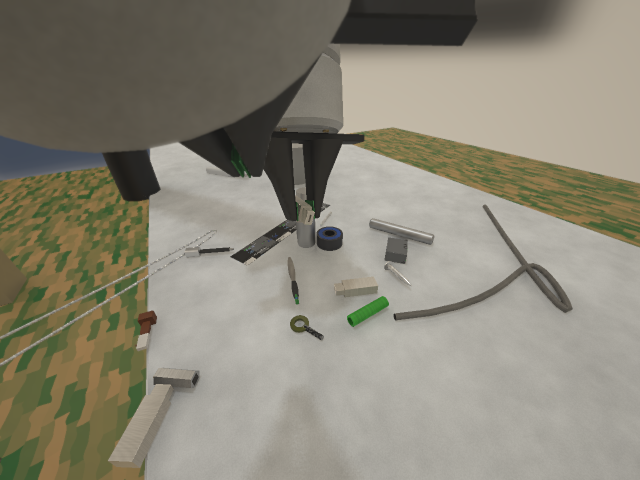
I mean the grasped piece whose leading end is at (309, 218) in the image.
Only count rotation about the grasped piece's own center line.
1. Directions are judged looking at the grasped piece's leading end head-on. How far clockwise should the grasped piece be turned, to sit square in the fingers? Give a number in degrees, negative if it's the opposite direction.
-13

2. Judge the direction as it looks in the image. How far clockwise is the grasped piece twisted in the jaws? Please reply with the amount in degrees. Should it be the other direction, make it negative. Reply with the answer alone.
+13

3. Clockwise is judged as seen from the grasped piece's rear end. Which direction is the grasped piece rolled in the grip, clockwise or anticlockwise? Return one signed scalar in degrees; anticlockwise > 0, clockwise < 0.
+13
